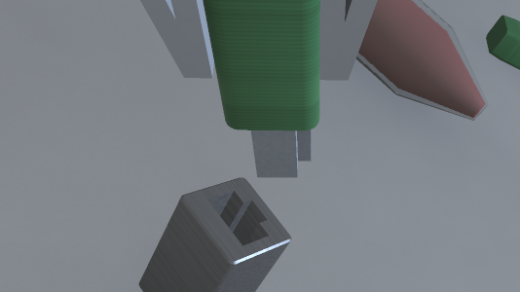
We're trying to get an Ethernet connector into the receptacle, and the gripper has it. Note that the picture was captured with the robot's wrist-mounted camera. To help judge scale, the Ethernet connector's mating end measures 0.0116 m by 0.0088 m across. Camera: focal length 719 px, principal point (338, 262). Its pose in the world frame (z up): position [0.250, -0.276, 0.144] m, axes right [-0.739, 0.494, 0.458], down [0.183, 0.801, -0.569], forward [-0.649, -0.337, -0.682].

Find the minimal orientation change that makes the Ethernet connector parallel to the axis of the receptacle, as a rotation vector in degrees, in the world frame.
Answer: [-2, -29, 0]
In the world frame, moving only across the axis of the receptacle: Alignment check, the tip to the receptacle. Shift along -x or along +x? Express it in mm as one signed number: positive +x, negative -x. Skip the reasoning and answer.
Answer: -3.2
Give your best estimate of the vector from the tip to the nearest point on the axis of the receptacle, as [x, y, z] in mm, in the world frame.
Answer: [-3.2, -2.6, 0.0]
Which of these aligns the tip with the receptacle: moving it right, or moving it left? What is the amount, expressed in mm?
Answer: 0.0 mm
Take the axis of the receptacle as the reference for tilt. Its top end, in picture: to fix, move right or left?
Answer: right
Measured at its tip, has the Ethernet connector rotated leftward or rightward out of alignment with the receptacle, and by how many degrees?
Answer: Rightward, 19°
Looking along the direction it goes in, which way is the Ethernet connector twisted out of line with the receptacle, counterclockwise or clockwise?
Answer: It's twisted 39° clockwise out of line.
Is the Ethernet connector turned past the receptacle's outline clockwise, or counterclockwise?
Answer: clockwise
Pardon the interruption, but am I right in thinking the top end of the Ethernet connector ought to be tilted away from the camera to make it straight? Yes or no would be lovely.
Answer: Yes
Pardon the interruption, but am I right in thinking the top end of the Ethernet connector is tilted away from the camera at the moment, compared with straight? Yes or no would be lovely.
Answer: No
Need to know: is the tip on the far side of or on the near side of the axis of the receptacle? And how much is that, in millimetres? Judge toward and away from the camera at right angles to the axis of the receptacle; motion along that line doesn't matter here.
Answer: 4.1 mm to the near side
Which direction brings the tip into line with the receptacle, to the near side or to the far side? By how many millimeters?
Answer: 4.1 mm to the far side
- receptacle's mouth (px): (238, 217)
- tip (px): (278, 149)
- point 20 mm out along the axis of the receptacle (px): (280, 147)
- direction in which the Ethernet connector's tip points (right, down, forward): [-0.03, 0.44, 0.90]
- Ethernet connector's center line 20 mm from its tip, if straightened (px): (332, 58)
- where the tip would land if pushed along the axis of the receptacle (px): (230, 230)
